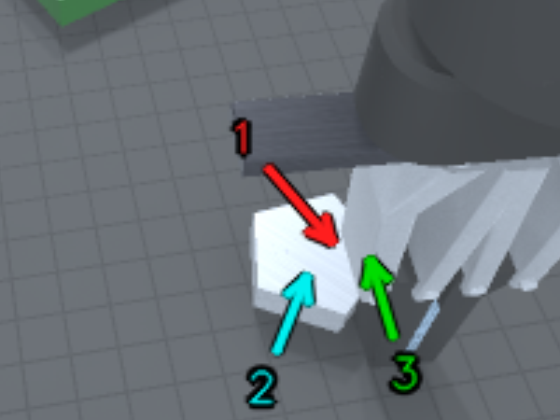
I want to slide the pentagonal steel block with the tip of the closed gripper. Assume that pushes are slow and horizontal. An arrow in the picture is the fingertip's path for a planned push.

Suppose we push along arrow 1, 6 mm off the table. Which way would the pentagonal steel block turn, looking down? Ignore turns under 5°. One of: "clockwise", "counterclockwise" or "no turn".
clockwise
